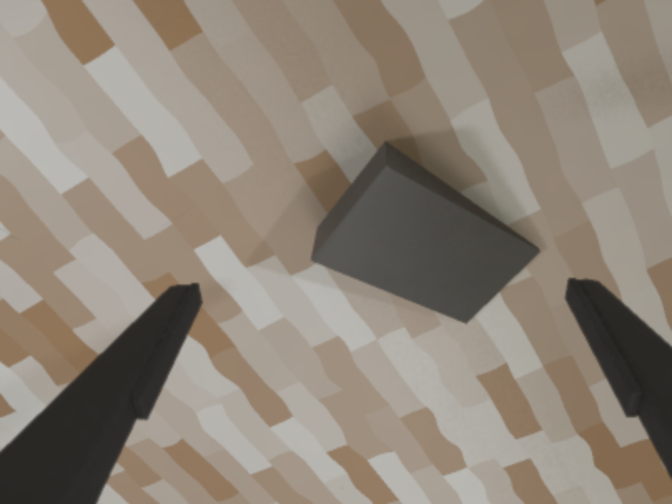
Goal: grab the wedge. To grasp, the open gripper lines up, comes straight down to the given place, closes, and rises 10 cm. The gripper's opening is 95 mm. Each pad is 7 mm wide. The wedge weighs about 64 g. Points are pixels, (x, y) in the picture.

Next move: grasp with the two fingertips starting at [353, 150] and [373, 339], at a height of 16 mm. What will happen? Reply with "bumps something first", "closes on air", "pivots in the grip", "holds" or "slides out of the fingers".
slides out of the fingers
